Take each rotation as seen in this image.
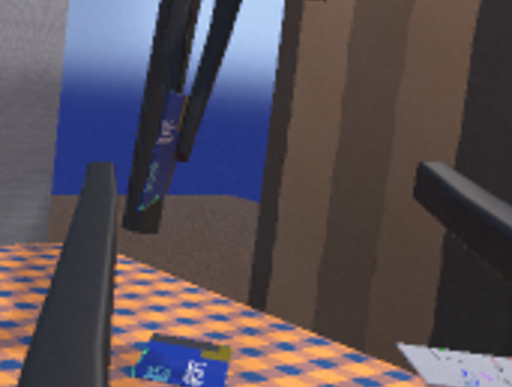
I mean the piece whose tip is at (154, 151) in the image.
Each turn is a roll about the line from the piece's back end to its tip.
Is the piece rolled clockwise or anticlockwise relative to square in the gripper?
clockwise

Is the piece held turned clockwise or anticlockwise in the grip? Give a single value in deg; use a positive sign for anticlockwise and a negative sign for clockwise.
-7
